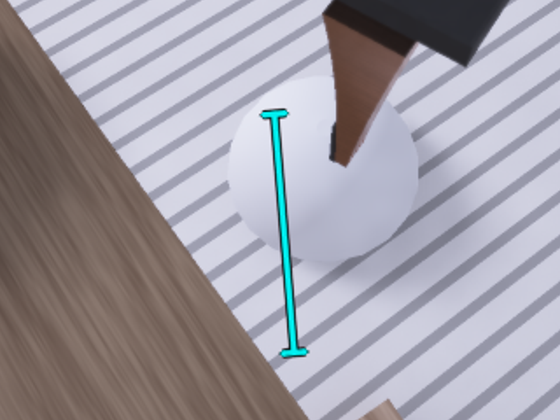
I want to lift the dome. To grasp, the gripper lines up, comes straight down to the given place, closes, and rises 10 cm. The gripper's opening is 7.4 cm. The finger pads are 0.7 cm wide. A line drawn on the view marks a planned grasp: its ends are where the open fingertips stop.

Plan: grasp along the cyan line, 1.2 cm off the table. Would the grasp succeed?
No
